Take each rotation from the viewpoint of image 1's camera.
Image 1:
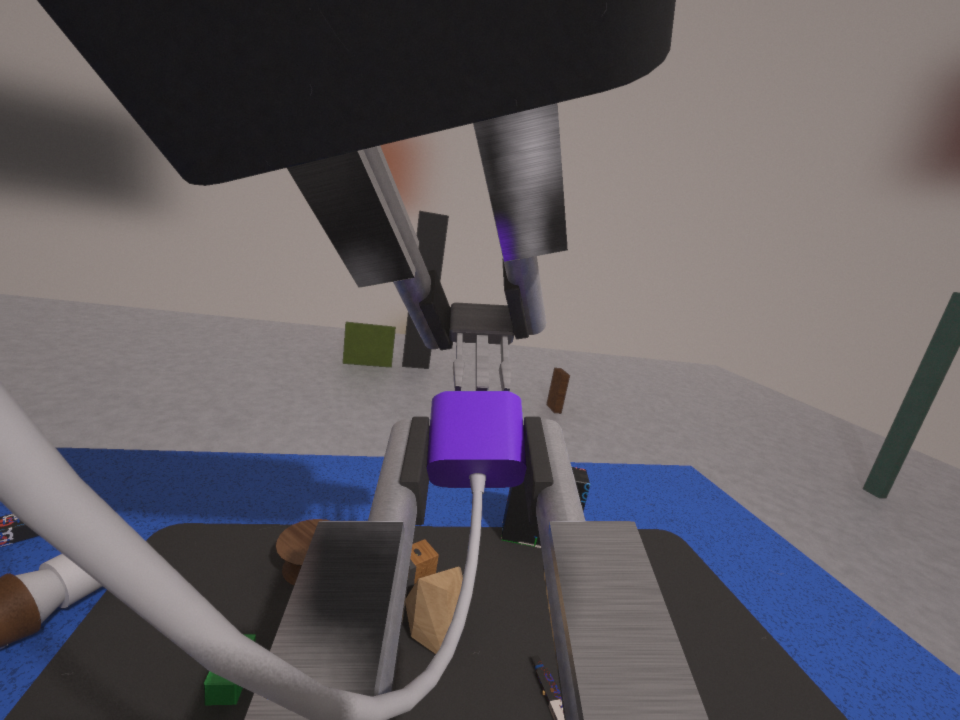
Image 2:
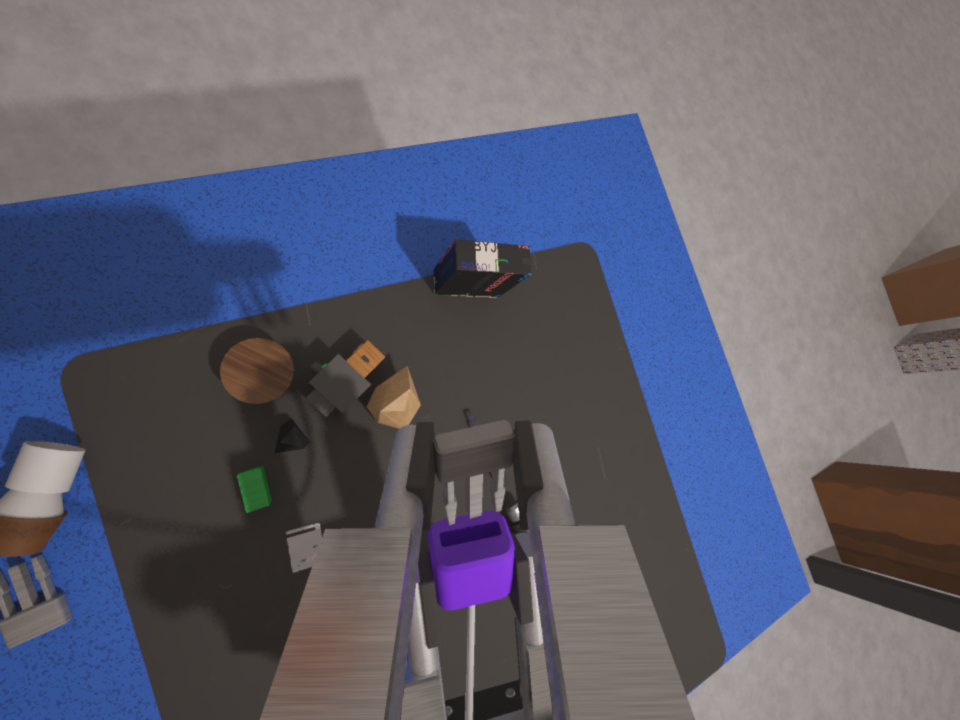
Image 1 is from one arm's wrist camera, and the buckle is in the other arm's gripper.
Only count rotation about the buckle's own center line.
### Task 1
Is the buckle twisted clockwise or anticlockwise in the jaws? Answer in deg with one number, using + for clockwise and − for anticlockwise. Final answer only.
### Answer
17.5

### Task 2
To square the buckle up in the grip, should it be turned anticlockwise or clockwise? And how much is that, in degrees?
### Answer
Anticlockwise, 17.5 degrees

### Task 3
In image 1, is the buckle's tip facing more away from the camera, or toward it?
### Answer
Toward
